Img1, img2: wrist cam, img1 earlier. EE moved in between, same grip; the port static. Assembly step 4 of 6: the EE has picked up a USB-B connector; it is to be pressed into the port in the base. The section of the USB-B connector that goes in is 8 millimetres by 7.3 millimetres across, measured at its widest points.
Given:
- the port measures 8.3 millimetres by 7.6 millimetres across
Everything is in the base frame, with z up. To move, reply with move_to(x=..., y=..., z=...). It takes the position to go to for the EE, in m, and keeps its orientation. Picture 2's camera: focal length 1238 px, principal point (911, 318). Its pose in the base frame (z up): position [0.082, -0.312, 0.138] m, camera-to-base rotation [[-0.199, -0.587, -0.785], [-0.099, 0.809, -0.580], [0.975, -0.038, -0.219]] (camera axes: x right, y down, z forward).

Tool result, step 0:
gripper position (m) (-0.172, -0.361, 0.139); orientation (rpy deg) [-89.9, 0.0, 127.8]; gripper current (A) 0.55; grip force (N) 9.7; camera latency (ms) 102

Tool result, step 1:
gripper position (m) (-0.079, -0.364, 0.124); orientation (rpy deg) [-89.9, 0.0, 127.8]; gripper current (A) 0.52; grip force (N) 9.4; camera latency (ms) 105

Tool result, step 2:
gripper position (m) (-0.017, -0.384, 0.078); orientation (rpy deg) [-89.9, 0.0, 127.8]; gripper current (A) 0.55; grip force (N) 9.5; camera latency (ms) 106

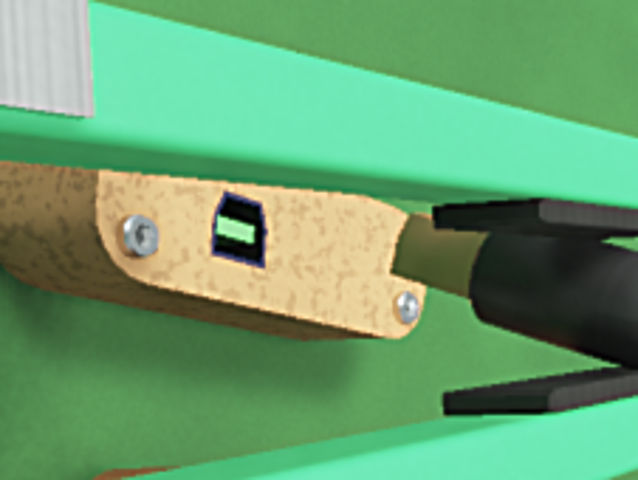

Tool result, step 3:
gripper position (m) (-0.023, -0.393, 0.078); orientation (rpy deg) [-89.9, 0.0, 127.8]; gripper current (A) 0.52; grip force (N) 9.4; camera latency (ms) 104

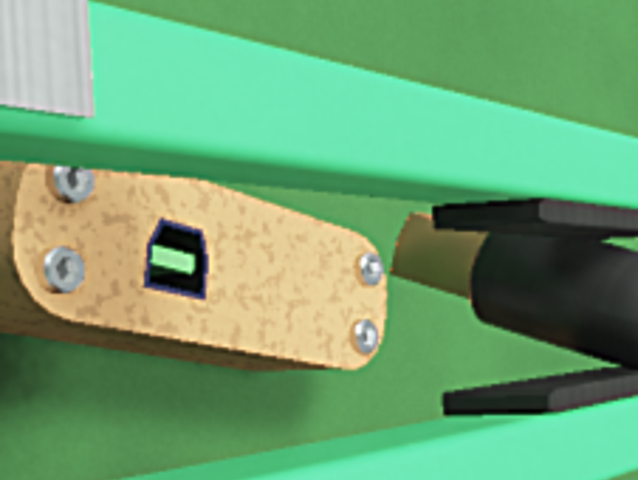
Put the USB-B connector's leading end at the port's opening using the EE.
move_to(x=-0.026, y=-0.395, z=0.042)
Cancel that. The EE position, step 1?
(-0.079, -0.364, 0.124)
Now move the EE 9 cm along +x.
move_to(x=0.067, y=-0.393, z=0.078)
